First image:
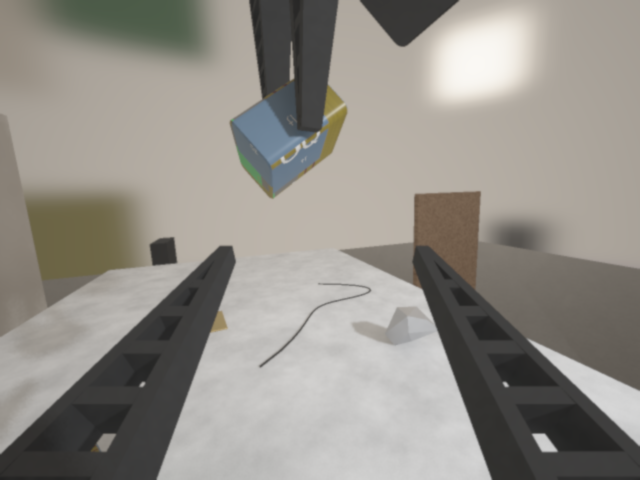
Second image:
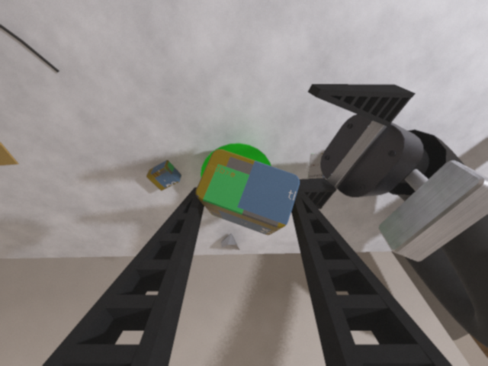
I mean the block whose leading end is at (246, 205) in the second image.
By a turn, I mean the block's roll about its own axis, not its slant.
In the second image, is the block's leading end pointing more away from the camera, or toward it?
Away
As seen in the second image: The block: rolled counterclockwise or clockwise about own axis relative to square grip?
Clockwise
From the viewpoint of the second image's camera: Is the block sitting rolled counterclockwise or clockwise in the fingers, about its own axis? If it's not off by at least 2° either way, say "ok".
Clockwise
